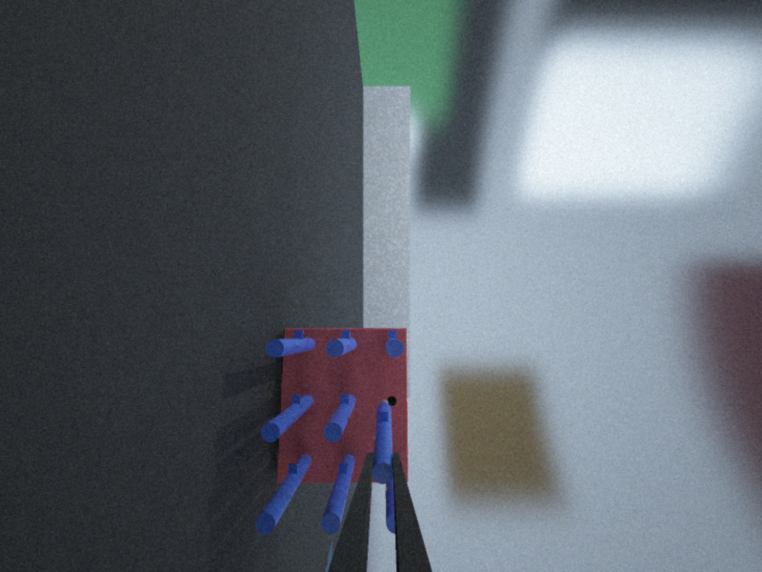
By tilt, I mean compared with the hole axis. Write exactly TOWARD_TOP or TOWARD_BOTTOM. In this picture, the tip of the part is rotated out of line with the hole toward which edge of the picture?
TOWARD_TOP
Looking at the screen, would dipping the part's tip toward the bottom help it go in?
Yes
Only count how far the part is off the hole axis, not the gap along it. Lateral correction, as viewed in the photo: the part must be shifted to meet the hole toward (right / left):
Right
